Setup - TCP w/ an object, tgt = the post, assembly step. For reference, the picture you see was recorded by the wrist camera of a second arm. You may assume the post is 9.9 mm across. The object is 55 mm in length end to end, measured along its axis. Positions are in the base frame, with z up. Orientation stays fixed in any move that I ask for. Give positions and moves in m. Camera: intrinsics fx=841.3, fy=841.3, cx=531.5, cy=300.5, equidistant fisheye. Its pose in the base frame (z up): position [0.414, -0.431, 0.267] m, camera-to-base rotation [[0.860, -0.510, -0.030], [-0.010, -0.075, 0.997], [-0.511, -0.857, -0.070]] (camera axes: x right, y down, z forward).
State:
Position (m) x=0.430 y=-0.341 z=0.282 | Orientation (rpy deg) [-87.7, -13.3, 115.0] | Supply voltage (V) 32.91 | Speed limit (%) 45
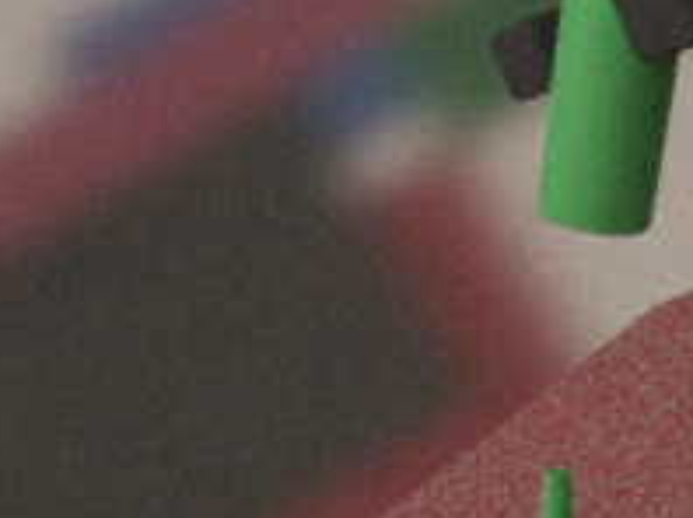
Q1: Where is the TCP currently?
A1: x=0.430 y=-0.341 z=0.282
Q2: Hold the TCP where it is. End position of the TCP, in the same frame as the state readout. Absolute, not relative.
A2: x=0.430 y=-0.341 z=0.282
